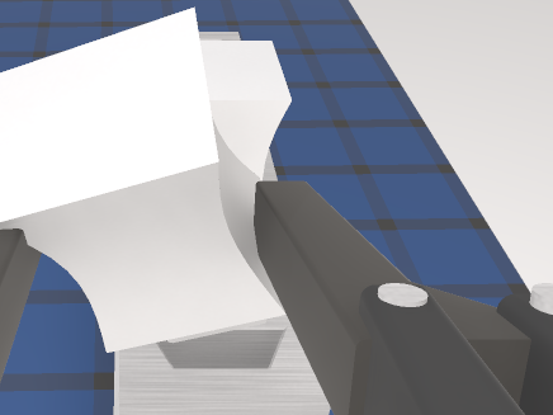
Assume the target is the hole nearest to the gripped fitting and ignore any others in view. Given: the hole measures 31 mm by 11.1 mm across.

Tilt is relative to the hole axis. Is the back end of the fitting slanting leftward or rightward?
It slants leftward.
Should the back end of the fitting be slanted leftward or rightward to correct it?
It should be slanted rightward.
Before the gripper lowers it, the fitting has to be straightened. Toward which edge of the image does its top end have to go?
Right
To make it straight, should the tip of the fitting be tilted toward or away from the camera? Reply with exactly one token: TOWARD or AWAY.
TOWARD
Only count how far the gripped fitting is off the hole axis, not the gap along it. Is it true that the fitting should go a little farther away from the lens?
Yes
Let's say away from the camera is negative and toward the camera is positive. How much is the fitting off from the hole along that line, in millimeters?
+4.1 mm
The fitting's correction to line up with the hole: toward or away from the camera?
Away
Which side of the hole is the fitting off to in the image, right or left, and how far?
Left, 1.7 mm
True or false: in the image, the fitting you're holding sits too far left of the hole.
True
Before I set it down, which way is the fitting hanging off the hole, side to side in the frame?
Left
